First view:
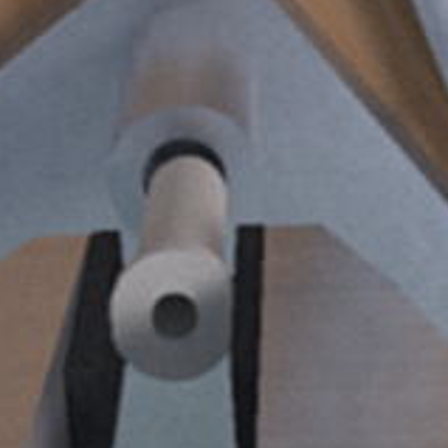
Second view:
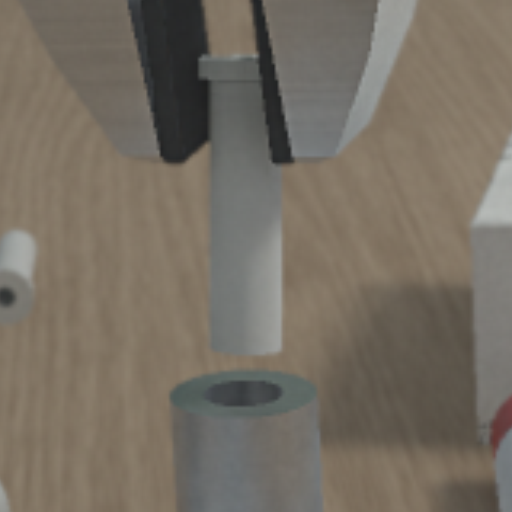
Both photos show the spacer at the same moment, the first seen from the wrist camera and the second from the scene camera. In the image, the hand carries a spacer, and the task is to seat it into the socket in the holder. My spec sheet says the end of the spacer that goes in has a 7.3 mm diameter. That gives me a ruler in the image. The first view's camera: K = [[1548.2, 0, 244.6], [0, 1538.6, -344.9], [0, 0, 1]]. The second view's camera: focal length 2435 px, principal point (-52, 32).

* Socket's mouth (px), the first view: (184, 178)
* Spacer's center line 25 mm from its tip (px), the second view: (246, 104)
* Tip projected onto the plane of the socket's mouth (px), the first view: (188, 174)
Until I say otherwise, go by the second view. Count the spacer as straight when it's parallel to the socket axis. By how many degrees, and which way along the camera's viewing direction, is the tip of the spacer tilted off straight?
8° toward the camera
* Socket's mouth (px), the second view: (243, 393)
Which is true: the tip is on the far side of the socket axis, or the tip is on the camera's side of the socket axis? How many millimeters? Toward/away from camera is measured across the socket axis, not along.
Far side, 0.3 mm
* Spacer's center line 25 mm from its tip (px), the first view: (177, 292)
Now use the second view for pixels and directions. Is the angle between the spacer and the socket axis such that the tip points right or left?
Left
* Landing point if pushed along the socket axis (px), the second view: (248, 392)
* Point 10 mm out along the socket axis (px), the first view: (181, 227)
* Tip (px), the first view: (187, 195)
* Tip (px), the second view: (246, 348)
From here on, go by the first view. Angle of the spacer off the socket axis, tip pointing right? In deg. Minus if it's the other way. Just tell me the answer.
1
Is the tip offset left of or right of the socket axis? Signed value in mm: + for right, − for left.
0.4
